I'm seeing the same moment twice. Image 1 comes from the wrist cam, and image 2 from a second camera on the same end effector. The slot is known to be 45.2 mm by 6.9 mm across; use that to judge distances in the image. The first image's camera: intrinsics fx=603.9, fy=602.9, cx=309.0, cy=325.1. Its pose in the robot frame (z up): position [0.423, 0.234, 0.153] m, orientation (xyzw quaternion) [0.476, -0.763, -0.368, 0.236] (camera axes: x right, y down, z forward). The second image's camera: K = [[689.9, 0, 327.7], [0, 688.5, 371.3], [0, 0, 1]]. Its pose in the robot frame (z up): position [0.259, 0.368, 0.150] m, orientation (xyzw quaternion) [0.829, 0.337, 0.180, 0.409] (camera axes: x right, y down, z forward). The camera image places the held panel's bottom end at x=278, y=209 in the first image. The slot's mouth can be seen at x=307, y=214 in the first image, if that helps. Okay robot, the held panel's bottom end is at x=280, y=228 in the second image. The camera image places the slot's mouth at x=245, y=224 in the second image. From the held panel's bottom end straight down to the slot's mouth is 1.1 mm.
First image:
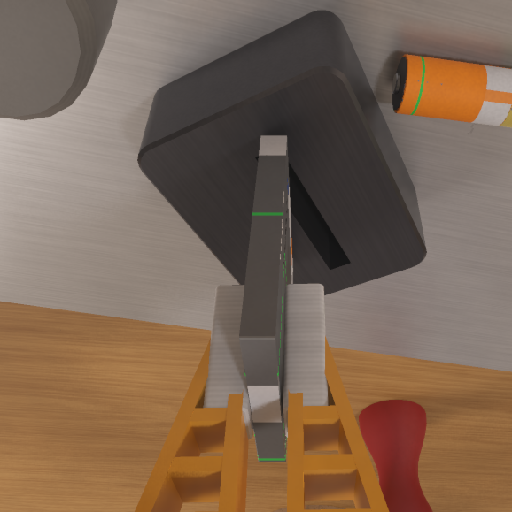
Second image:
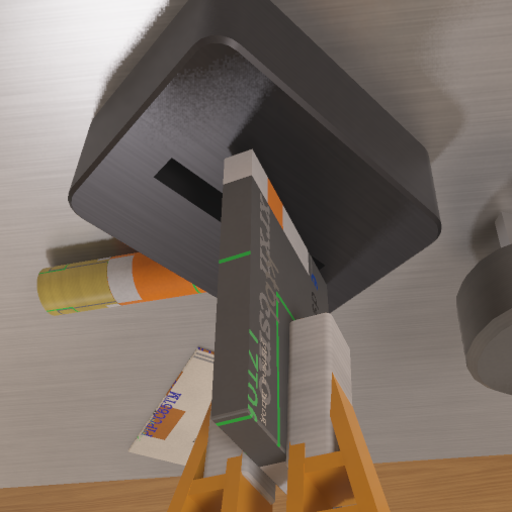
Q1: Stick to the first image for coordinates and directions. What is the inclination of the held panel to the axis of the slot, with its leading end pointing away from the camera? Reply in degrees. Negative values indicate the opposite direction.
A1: 2.4

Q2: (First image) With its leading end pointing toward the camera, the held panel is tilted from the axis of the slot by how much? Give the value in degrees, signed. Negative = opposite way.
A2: -2.4

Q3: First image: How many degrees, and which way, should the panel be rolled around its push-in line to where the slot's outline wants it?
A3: 25.2° counterclockwise.

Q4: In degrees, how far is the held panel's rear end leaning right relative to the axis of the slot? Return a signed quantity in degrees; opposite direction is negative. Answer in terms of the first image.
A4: -1.1

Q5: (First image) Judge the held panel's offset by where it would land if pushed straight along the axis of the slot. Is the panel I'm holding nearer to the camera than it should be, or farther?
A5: It's nearer than it should be.

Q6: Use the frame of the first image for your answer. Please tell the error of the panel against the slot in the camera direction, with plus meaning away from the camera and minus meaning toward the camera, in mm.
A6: -2.7 mm
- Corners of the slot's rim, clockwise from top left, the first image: x=254, y=157, x=279, y=146, x=351, y=262, x=329, y=270
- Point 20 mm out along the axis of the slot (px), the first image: x=307, y=268
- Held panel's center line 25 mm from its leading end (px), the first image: x=274, y=275
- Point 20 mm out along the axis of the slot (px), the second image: x=240, y=287
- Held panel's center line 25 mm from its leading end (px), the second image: x=282, y=311
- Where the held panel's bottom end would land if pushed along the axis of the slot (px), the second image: x=281, y=224
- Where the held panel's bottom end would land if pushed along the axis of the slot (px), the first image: x=278, y=206

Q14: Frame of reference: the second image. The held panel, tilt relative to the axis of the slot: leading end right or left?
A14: Left

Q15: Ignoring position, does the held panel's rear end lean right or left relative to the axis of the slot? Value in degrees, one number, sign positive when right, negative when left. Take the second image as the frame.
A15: 1.9
